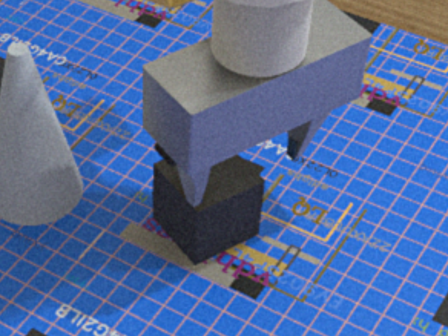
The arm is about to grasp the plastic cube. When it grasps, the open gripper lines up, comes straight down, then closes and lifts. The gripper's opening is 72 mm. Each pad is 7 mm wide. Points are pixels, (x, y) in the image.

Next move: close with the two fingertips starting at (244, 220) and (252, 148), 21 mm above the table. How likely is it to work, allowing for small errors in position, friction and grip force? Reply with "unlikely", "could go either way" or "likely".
unlikely
